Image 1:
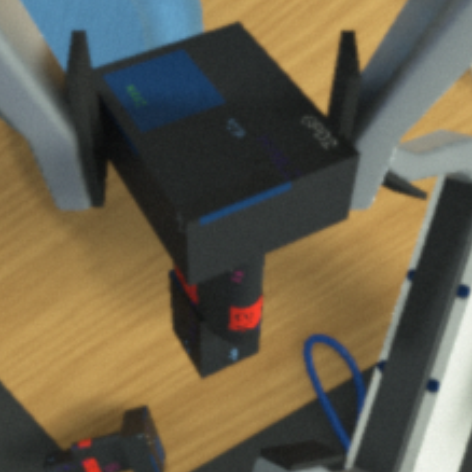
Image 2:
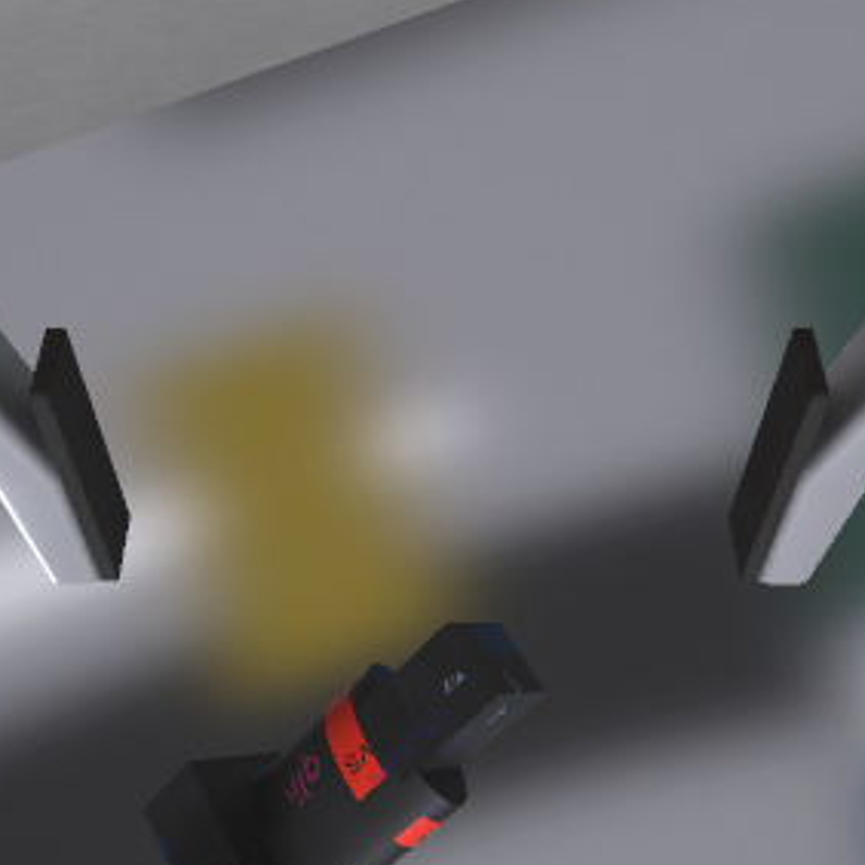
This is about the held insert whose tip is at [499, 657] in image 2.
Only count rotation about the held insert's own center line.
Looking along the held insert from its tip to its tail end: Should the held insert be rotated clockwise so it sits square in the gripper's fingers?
No
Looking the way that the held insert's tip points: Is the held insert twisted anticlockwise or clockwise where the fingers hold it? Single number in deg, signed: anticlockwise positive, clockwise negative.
28
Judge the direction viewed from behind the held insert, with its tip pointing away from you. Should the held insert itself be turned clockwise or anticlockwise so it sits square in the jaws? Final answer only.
Clockwise
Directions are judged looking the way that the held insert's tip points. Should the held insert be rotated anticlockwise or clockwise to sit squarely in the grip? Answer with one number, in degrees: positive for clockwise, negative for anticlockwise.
28
